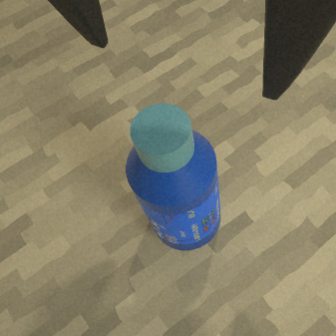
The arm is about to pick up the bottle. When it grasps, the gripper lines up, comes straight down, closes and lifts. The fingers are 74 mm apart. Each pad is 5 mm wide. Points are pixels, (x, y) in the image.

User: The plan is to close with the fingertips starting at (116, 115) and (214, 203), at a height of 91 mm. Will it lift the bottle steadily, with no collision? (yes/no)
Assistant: yes
